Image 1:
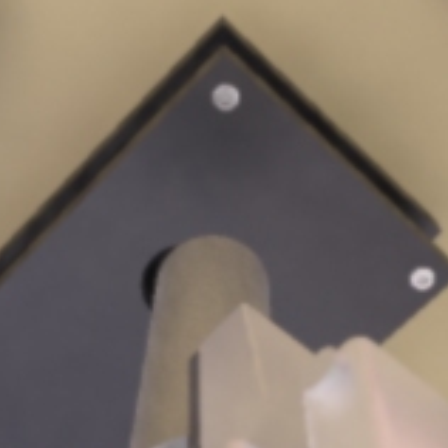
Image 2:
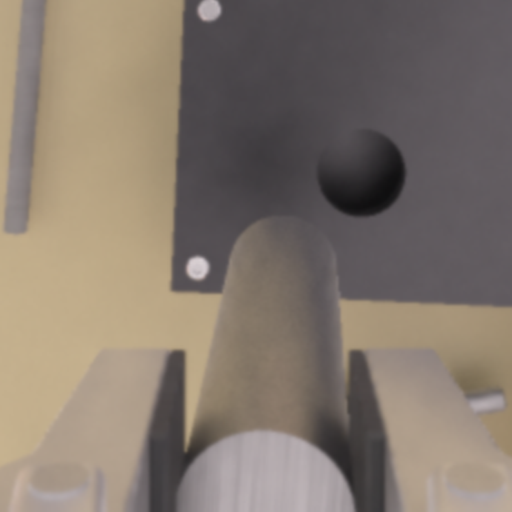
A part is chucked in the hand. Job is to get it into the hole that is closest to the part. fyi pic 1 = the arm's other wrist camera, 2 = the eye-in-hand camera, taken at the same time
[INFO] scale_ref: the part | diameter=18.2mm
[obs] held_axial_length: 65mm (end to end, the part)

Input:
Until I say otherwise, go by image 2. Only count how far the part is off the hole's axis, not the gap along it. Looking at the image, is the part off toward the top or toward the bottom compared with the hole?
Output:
It's off toward the bottom of the image.

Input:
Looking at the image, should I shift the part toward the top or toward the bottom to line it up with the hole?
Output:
Shift it toward the top of the image.

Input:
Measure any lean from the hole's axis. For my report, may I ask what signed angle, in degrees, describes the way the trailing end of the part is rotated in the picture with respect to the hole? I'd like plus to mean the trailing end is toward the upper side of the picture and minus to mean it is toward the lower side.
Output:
-5°

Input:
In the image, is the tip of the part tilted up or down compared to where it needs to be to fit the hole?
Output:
up

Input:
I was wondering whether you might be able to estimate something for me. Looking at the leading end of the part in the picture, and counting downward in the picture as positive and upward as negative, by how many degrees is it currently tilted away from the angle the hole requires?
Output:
-5°

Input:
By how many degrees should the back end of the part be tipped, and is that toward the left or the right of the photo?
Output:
3°, toward the right.

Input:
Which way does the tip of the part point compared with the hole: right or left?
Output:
Right

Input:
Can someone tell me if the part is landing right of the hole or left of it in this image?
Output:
It's landing left of it.

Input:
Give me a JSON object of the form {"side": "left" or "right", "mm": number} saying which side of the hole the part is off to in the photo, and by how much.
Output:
{"side": "left", "mm": 17}
